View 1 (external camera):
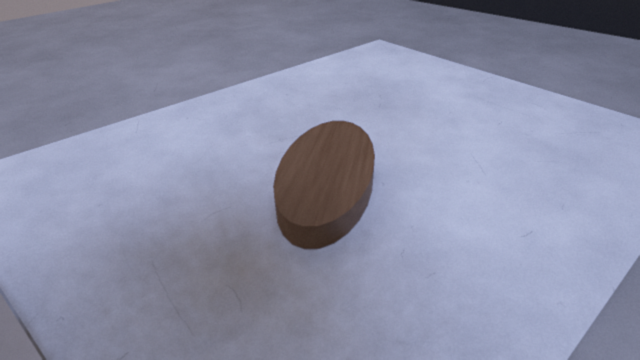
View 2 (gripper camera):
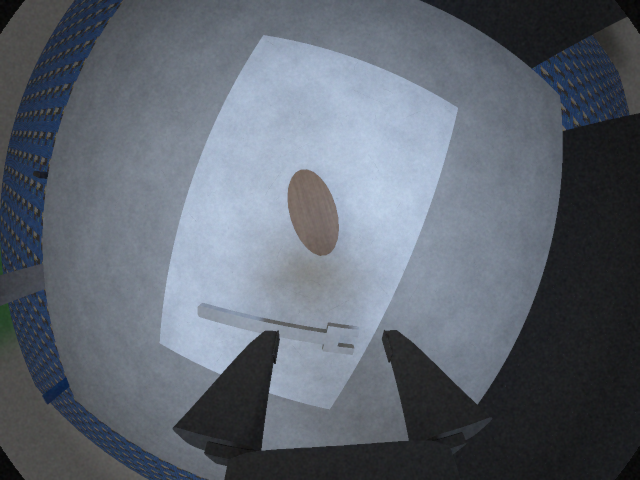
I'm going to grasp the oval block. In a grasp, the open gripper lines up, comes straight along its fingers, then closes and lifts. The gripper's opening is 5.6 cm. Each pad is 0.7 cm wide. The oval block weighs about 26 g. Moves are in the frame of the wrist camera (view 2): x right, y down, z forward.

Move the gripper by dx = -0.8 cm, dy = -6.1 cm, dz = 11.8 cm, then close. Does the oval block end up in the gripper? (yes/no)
yes

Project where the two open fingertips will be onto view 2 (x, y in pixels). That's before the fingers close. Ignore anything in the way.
[290, 229] and [346, 230]

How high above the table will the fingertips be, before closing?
1.0 cm

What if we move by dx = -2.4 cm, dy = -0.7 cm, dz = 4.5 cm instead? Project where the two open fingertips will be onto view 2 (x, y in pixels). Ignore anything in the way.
[256, 300] and [334, 302]

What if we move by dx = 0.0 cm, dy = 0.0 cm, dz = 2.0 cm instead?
[284, 322] and [374, 322]

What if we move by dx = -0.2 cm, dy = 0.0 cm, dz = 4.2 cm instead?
[286, 312] and [365, 312]

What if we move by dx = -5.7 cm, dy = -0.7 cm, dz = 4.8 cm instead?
[217, 297] and [288, 301]

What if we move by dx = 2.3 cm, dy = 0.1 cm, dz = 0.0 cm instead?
[321, 337] and [420, 332]

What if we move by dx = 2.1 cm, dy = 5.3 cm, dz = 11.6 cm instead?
[319, 338] and [371, 337]

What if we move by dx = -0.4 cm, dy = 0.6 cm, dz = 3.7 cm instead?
[283, 321] and [364, 322]

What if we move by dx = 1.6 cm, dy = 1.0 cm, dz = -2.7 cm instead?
[306, 378] and [426, 369]
